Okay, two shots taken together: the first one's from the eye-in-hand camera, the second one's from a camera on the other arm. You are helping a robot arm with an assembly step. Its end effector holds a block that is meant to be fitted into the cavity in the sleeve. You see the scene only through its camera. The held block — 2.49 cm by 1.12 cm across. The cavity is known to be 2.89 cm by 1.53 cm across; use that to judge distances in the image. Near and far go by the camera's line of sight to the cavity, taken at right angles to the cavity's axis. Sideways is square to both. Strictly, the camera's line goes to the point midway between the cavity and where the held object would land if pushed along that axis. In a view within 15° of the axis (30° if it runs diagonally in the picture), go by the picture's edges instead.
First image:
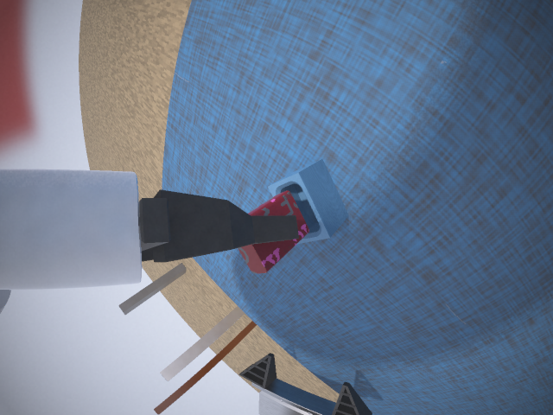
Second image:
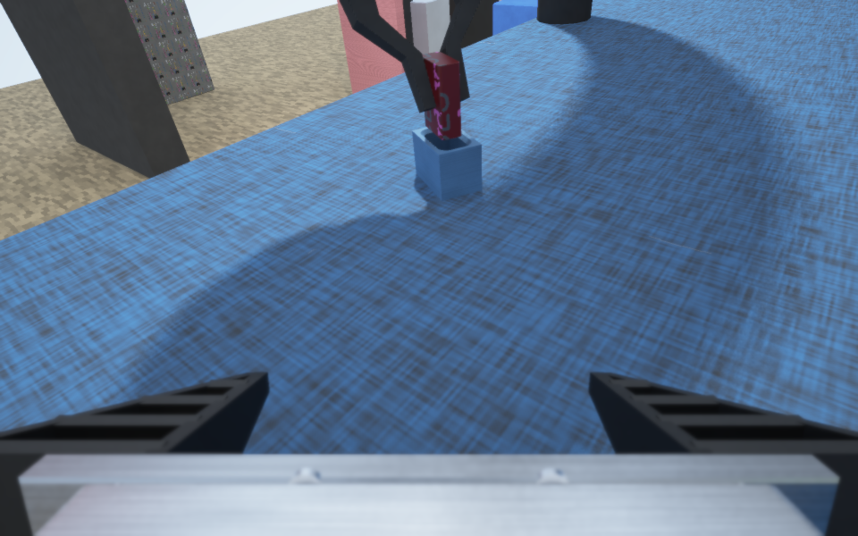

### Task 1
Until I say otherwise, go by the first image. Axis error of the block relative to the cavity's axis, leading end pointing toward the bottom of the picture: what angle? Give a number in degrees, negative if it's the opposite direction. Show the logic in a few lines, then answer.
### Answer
Leading end at [292, 213]
30 mm back along its center line: [255, 242]
If it were straight, that would be at [255, 242]
The difference has a component of 0.1 px toward the bottom of the picture
At about 2.25 px/mm, that's 0.1 / 2.25 = 0.0 mm
Its rear end leans asin(0.0 / 30) = 0° that way
Final answer: 0

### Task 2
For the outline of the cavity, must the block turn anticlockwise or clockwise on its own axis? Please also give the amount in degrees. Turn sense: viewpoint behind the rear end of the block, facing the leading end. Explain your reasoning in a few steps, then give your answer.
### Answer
Across its leading end, its midline runs from [281, 192] to [302, 233]
Matched to the cavity, that would run from [281, 192] to [302, 233]
So it's rolled about 0°
Final answer: 0°

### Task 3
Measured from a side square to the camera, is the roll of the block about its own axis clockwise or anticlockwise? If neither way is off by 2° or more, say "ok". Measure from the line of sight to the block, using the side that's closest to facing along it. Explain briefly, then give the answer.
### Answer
Across its leading end, its midline runs from [281, 192] to [302, 233]
Square to the camera, that would run from [277, 195] to [307, 232]
So it's rolled about 16° clockwise
Final answer: clockwise
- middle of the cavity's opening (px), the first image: [297, 211]
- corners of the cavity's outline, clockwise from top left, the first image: [276, 191], [296, 182], [320, 232], [299, 236]
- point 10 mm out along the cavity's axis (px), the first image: [287, 219]
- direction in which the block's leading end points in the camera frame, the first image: [0.59, -0.42, 0.69]
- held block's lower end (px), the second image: [443, 130]
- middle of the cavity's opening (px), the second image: [445, 137]
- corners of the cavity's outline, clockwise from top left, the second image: [421, 131], [447, 125], [470, 143], [443, 150]
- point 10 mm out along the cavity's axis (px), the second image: [444, 118]
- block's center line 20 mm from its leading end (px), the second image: [440, 92]
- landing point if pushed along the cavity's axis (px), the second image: [443, 137]
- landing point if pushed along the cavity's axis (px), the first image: [296, 210]
